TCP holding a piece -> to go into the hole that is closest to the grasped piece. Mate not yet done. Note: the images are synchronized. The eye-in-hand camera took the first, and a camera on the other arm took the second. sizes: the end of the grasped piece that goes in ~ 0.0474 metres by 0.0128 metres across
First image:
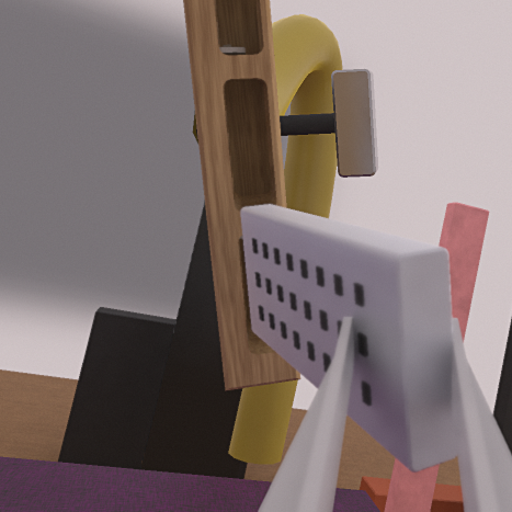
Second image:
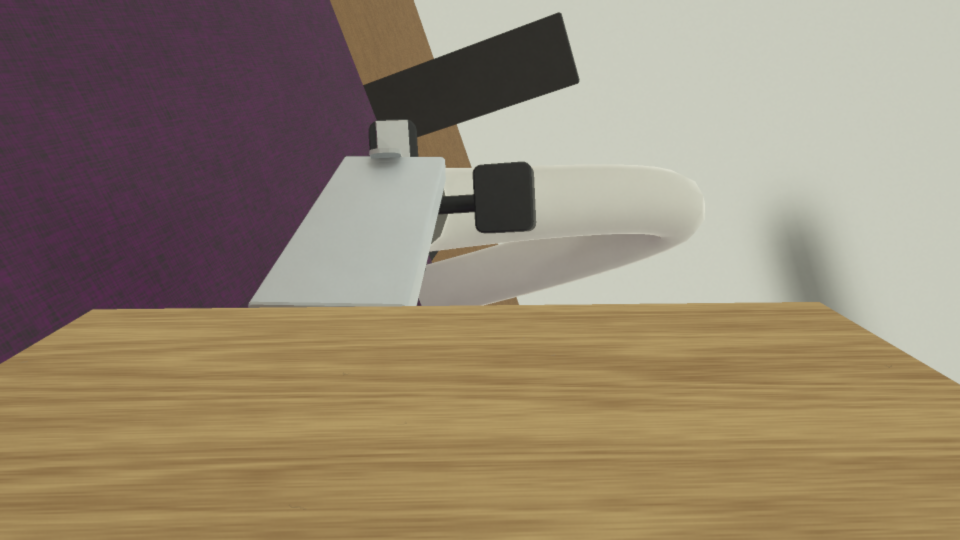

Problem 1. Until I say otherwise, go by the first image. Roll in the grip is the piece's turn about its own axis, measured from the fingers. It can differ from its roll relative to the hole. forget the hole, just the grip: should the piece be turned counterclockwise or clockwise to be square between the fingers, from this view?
clockwise
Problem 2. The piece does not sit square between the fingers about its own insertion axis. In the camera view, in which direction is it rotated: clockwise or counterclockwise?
Counterclockwise
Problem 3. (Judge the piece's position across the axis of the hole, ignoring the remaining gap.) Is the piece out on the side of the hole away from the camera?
No
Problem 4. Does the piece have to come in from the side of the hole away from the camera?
No
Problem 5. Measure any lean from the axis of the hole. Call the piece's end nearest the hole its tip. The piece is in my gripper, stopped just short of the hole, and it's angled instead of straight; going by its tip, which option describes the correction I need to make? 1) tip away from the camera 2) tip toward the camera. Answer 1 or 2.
2
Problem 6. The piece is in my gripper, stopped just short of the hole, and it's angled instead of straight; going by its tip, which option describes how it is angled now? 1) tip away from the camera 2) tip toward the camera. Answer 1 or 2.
1
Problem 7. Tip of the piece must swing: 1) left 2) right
2
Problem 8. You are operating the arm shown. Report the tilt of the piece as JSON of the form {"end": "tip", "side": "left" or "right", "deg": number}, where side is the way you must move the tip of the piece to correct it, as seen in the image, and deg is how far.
{"end": "tip", "side": "right", "deg": 15}
